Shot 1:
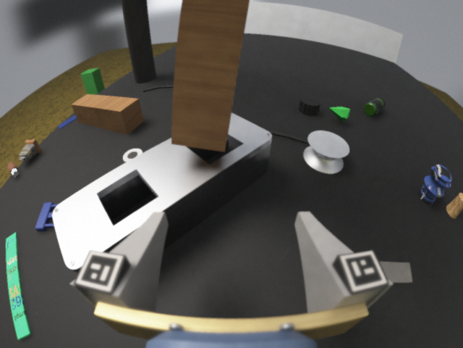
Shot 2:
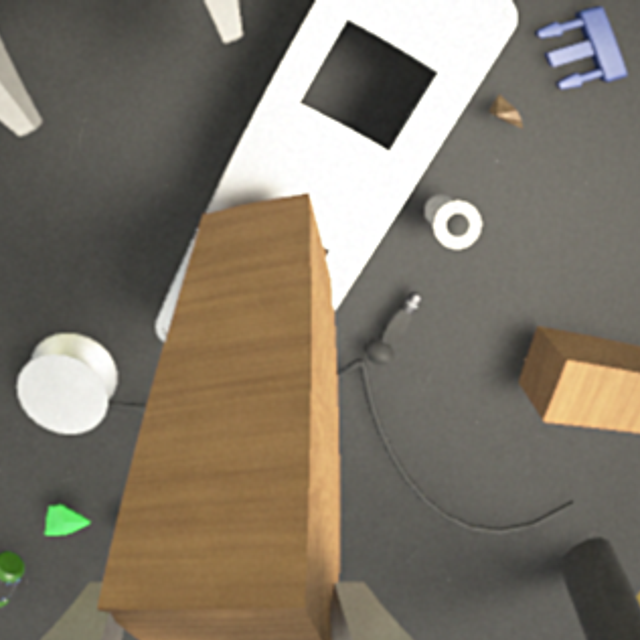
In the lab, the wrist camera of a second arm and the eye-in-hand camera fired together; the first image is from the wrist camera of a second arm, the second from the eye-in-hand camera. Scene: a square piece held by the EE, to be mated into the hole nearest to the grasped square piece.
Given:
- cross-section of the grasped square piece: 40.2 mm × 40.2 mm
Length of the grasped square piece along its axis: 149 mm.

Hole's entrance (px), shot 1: (212, 143)
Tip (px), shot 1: (202, 136)
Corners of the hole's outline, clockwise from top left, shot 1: (181, 143), (214, 126), (244, 143), (209, 164)
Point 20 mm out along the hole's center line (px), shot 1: (211, 124)
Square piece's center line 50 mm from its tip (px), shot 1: (208, 75)
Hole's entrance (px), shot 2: (265, 268)
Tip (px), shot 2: (270, 246)
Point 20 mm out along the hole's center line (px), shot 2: (266, 285)
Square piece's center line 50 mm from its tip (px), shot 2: (261, 328)
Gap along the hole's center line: 17.0 mm
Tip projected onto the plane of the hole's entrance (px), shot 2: (269, 234)
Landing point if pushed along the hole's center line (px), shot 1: (204, 153)
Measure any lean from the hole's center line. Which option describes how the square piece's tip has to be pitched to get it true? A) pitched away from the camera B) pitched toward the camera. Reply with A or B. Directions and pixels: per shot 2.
A
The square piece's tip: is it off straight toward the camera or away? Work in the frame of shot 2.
Toward, by 13°.
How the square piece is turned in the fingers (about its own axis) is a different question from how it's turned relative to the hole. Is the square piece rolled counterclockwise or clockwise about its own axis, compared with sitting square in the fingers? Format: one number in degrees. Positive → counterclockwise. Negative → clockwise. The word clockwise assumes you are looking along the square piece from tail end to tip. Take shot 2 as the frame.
18
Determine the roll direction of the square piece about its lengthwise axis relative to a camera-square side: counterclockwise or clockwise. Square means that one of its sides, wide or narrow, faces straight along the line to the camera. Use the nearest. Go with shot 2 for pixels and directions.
Counterclockwise
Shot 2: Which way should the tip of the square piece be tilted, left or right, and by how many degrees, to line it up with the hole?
Left, 5 degrees
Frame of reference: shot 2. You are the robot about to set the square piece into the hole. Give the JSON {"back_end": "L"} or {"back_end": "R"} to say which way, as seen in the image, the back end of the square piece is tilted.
{"back_end": "L"}
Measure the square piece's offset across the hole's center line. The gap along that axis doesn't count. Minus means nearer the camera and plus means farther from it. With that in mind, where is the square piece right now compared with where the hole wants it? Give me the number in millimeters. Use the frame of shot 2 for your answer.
-15.1 mm
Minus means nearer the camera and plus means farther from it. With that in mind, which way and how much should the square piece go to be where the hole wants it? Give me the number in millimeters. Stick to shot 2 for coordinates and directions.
+15.1 mm
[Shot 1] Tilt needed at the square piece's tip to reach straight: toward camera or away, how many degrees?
Away, 10°
